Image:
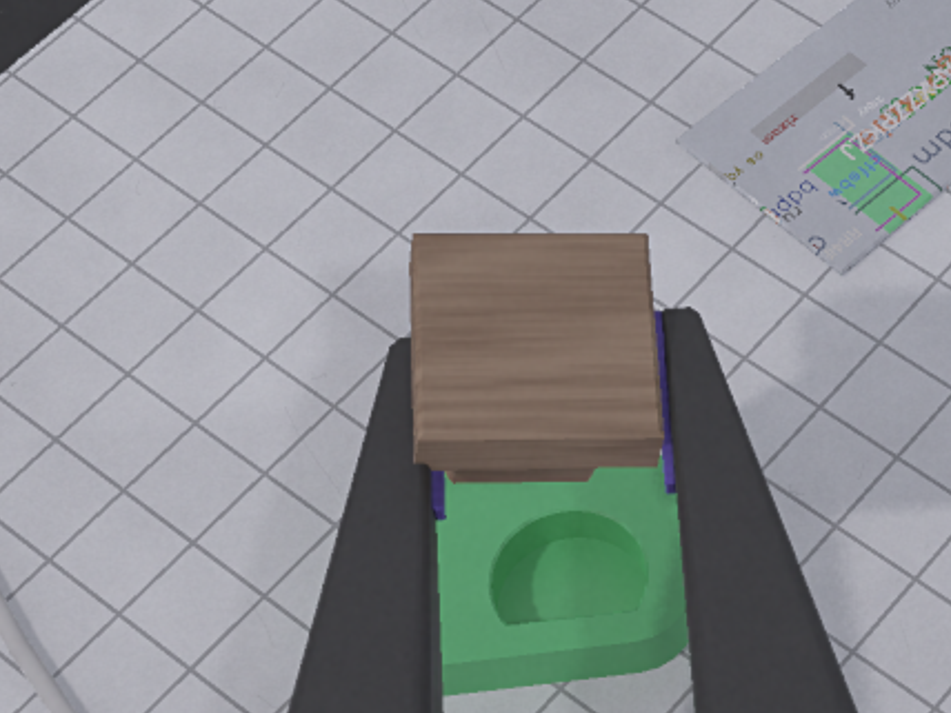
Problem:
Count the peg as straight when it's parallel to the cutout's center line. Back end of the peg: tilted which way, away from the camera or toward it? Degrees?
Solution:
Toward the camera, 5°
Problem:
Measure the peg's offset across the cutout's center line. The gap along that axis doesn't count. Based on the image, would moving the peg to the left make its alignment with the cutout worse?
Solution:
Yes
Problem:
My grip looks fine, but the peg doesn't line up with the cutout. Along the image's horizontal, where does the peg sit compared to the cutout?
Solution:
To the left of it.
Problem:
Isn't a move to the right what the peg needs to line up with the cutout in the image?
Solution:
Yes
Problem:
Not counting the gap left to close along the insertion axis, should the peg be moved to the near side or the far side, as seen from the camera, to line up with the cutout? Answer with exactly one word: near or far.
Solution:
near
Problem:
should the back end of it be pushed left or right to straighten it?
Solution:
left
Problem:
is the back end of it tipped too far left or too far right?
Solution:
right
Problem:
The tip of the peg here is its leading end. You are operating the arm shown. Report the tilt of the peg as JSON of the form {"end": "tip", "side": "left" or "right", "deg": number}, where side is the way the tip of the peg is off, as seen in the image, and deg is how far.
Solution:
{"end": "tip", "side": "left", "deg": 10}
